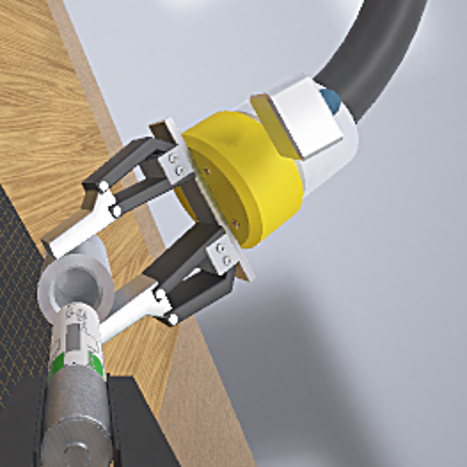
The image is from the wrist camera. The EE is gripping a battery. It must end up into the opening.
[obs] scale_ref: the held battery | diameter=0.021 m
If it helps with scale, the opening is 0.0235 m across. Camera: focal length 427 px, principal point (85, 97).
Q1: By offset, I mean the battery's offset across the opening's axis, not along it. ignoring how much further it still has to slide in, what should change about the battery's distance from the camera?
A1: make it closer
